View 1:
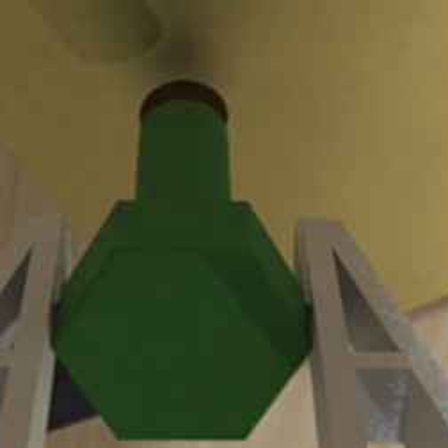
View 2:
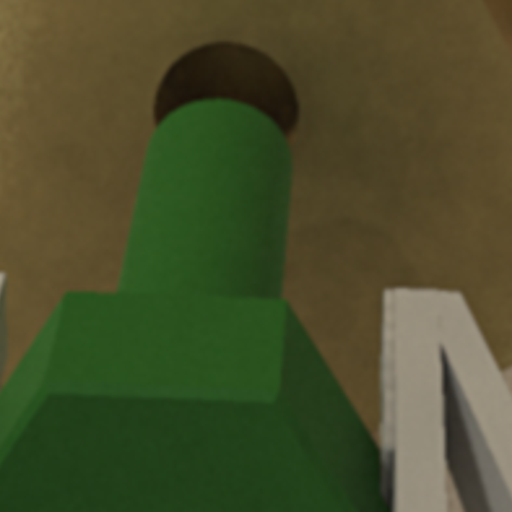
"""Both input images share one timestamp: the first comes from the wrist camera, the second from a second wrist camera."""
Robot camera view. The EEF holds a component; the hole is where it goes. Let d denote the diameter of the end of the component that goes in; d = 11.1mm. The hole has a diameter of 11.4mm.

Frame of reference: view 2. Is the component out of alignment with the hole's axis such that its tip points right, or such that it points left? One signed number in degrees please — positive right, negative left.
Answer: -4
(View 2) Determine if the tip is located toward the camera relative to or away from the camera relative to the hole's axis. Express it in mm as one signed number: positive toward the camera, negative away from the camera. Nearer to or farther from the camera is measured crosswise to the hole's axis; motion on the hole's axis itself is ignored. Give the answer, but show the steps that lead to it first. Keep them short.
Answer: View 2: tip at (218, 166), hole at (226, 113)
View 1: tip at (183, 140), hole at (183, 117)
Let g be the gap along the axis, d the offset away from view 2's camera, and s the offset to the right in view 2
s ≈ 0.7 mm
In view 2 it looks 3.9 mm out along the axis: 0.27 g + 0.96 d - 0.01 s = 3.9
In view 1 it looks 2.9 mm out along the axis: 0.59 g - 0.77 d - 0.25 s = 2.9
Solving: g = 7.7 mm, d = 1.9 mm
So: -1.9
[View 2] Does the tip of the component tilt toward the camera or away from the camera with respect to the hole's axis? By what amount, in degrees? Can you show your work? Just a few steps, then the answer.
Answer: If it were straight, the component would be seen about 17° from end-on
It's seen about 28° from end-on
Its rear end leans 28 - 17 = 11° away from the camera, so its tip points toward the camera
So: 11° toward
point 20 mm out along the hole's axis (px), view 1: (186, 216)
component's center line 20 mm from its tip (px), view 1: (183, 217)
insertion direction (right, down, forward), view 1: [-0.03, -0.65, 0.76]
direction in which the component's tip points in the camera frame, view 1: [-0.01, -0.49, 0.87]
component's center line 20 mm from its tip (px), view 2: (198, 305)
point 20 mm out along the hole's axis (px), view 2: (201, 188)
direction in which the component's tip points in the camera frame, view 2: [0.05, -0.37, 0.93]
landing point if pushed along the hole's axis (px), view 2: (227, 138)
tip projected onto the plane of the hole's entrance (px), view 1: (182, 104)
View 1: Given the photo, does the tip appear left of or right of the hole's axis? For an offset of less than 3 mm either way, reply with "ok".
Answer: ok
